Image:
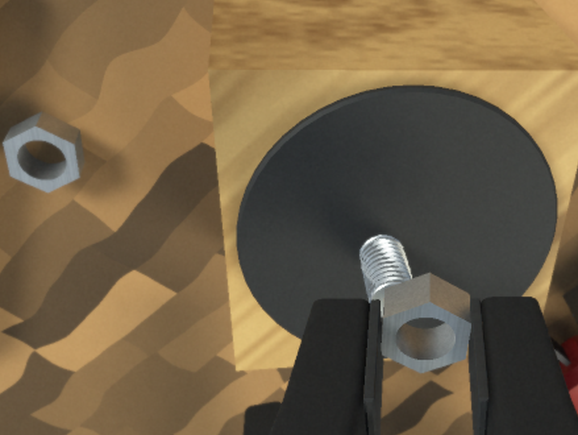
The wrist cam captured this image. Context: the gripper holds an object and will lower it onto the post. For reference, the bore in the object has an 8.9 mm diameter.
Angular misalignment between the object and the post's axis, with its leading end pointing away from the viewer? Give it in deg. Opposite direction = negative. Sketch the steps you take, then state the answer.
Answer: If it were straight, the object would be seen about 42° from end-on
It's seen about 43° from end-on
Its tail end leans 43 - 42 = 1° away from the viewer, so its leading end points toward the viewer
Answer: -1
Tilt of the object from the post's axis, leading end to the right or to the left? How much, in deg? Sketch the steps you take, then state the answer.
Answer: Leading end at x=425, y=308
10 mm back along its center line: x=425, y=355
If it were straight, that would be at x=438, y=352
The difference has a component of 12.8 px to the left
At about 6.95 px/mm, that's 12.8 / 6.95 = 1.8 mm
Its tail end leans asin(1.8 / 10) = 10° that way, so its leading end points to the right
Answer: 10 degrees right
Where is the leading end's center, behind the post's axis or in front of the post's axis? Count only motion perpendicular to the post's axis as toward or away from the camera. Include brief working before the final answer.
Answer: Leading end at x=425, y=308, post at x=393, y=301
Gap along the axis ≈ 5.7 mm
Pushed straight on, it lands at x=418, y=285
Its miss has a component of 9.1 px toward the viewer
Scale that way ≈ 4.76 px/mm
Offset = 9.1 / 4.76 = 1.9 mm
Answer: In front
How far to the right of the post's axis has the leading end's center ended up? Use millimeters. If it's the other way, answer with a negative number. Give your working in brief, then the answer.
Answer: Leading end at x=425, y=308, post at x=393, y=301
Gap along the axis ≈ 5.7 mm
Pushed straight on, it lands at x=418, y=285
Its miss has a component of 28.2 px to the right
Scale that way ≈ 6.23 px/mm
Offset = 28.2 / 6.23 = 4.5 mm
Answer: 4.5
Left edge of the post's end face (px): x=370, y=307
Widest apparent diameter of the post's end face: 47 px
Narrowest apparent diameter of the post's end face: 36 px
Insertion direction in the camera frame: [-0.17, -0.61, 0.78]
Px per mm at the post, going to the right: 6.2
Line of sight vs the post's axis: 41 degrees
